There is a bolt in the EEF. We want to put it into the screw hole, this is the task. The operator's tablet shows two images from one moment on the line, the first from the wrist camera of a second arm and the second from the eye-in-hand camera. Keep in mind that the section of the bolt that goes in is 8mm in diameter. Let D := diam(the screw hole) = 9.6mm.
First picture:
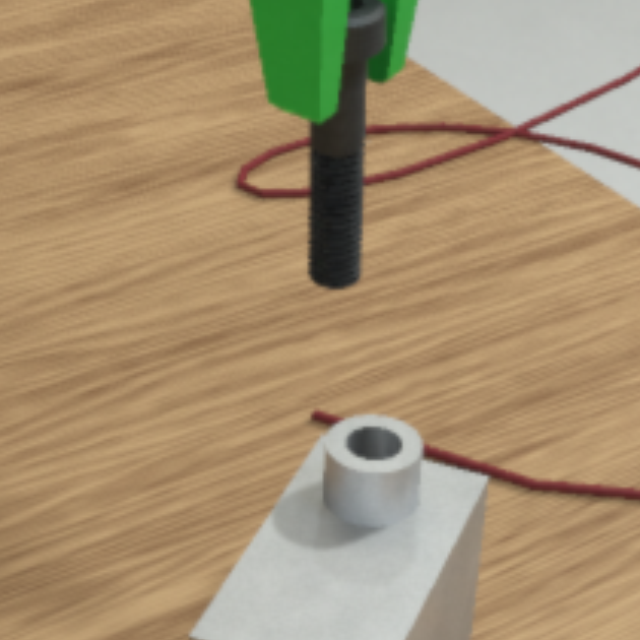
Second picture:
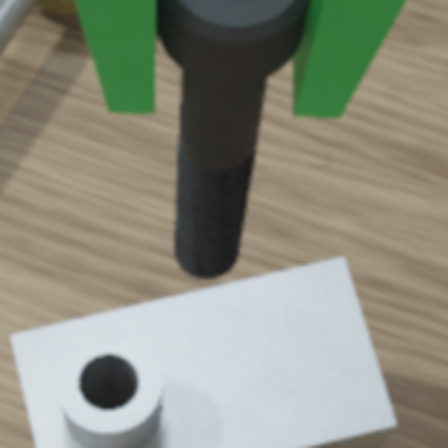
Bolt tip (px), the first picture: (334, 276)
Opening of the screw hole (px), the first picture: (374, 443)
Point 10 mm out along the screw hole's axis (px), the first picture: (377, 393)
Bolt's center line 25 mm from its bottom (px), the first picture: (337, 122)
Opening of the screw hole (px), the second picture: (108, 382)
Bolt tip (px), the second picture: (206, 250)
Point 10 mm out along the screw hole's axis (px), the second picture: (104, 354)
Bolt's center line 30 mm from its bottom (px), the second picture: (224, 77)
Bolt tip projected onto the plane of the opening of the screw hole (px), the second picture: (199, 382)
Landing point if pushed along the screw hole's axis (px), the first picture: (325, 483)
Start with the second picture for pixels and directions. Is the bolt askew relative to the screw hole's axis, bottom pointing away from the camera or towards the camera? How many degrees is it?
Away, 1°
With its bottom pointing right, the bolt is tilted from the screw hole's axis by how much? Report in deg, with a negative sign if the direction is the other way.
-1
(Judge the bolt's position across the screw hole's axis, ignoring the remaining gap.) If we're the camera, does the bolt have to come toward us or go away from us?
away from us
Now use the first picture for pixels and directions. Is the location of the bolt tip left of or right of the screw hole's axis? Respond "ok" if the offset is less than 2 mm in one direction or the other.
Left
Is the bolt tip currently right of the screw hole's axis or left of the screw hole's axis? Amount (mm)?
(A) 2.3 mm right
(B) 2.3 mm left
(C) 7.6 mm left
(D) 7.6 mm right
C
